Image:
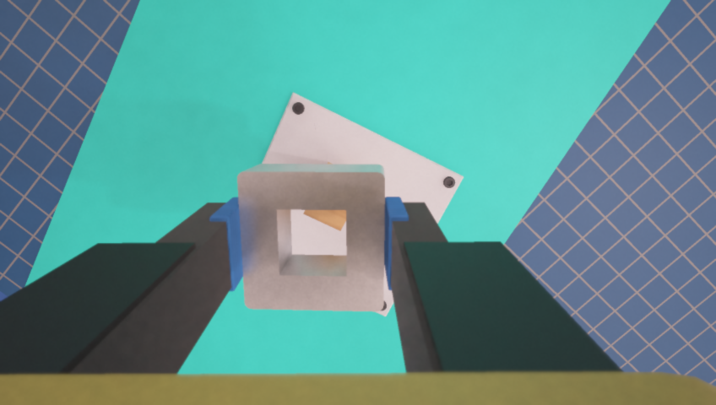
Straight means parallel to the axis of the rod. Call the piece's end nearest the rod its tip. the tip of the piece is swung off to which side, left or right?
right
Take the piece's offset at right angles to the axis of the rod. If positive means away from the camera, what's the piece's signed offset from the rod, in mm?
+0.9 mm
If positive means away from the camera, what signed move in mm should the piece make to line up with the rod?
-0.9 mm
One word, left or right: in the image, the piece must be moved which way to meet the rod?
right
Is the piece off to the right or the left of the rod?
It's off to the left.
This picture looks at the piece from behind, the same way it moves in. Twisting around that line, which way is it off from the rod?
Counterclockwise.
